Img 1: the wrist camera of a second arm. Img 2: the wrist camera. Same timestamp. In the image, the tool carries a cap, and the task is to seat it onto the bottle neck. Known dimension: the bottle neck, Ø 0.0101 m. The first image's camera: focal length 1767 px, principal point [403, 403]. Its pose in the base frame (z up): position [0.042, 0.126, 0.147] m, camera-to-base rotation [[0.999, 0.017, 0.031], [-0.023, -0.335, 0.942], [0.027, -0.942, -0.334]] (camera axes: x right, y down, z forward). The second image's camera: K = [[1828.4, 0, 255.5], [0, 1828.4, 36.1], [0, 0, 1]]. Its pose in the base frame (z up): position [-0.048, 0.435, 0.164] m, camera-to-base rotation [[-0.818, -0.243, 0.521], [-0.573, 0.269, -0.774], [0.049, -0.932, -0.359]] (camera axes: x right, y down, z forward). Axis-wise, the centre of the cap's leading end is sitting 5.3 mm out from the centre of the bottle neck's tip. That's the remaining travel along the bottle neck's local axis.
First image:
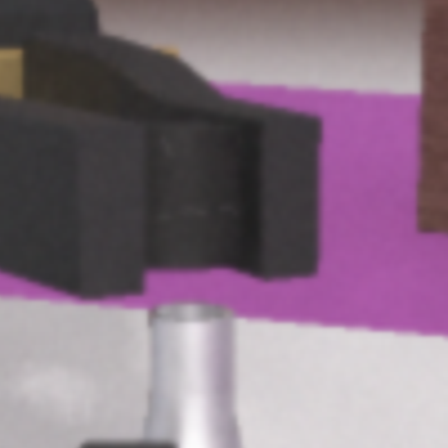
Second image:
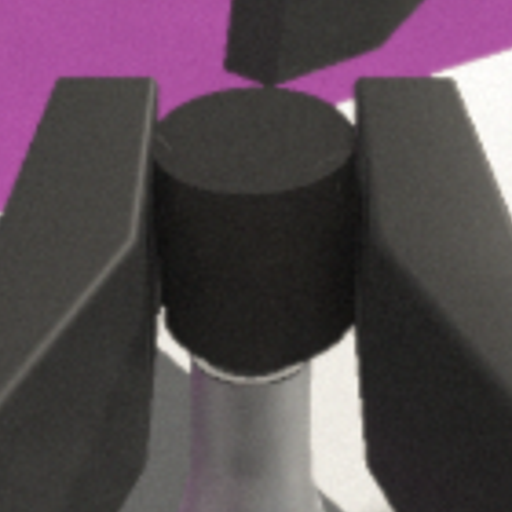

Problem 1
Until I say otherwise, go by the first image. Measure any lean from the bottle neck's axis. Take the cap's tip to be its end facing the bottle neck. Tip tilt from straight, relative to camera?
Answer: 4° toward the camera.

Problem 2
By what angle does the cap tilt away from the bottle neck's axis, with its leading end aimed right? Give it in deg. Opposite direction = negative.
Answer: 0

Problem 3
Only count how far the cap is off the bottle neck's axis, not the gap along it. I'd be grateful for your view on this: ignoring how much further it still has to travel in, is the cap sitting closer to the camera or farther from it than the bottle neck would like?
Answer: farther

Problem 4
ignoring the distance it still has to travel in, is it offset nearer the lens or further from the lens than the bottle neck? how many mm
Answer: further from the lens, 2.0 mm

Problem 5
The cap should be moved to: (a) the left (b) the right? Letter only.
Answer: b
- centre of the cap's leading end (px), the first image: [175, 263]
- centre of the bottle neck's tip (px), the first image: [191, 311]
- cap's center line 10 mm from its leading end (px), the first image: [174, 178]
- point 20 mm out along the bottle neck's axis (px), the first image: [191, 141]
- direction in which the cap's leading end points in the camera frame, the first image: [-0.02, 0.98, 0.19]
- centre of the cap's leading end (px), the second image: [259, 311]
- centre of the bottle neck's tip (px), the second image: [250, 348]
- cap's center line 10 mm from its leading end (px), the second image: [255, 205]
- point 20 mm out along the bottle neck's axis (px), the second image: [250, 130]
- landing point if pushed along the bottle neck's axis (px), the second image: [259, 367]
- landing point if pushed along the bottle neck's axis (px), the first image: [175, 307]

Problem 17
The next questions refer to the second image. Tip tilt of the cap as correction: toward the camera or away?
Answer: As correction, the tip should be tilted 4° toward the camera.

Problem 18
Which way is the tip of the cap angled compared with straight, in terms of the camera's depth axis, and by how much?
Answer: Away from the camera, 4°

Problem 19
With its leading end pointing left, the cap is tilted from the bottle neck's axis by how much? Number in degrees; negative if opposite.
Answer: -2
